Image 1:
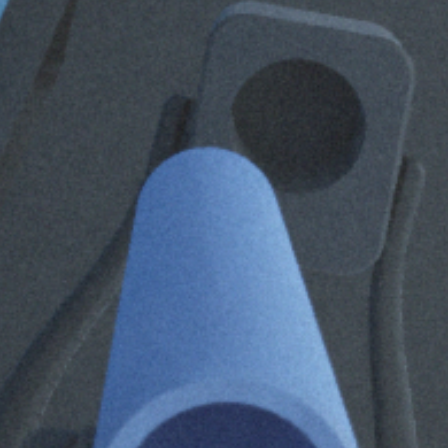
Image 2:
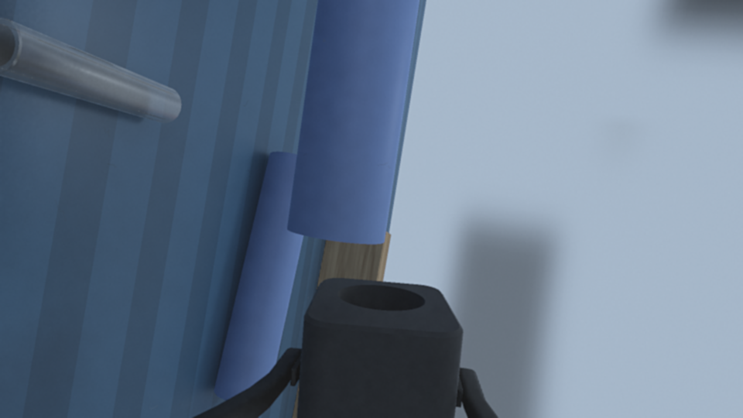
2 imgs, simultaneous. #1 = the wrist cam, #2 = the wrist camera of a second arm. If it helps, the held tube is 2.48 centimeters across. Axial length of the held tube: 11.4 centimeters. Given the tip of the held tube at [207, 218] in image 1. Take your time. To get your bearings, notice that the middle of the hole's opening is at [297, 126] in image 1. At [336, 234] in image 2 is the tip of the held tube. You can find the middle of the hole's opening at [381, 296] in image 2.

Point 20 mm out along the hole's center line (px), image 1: [299, 147]
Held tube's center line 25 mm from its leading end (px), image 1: [209, 253]
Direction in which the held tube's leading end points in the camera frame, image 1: [0.02, -0.03, 1.00]
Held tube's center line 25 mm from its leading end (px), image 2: [349, 136]
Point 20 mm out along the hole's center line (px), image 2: [387, 228]
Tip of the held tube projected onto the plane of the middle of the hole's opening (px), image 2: [330, 309]
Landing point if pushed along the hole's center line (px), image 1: [212, 192]
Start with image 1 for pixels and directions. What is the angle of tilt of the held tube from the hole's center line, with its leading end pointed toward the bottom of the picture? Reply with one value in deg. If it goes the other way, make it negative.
1.5
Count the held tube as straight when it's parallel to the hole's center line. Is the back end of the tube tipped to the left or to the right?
right
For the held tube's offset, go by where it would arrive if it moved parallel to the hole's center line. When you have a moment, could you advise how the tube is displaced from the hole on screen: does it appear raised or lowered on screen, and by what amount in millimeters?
Lowered, 13 mm
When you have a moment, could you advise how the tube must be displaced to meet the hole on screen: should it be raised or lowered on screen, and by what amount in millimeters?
Raised, 13 mm
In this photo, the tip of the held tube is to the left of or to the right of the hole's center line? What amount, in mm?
16 mm left
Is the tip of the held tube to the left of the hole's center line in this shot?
Yes
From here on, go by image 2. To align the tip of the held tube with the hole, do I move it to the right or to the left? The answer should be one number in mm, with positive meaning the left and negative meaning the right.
-14
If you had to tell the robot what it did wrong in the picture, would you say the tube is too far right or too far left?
I'd say it's too far left.
